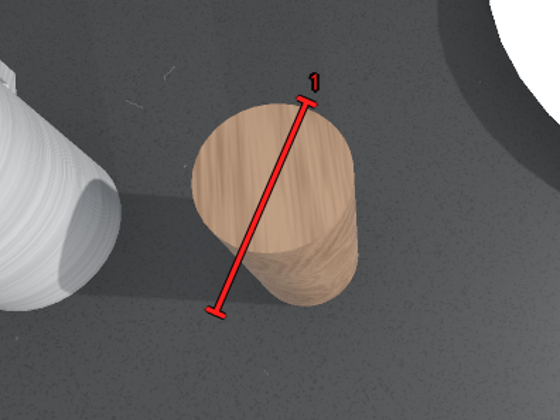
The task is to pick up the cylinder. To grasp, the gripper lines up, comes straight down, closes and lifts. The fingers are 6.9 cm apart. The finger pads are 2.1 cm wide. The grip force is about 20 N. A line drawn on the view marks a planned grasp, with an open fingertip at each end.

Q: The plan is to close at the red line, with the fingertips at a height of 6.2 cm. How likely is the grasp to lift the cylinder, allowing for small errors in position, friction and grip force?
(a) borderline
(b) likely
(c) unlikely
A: b
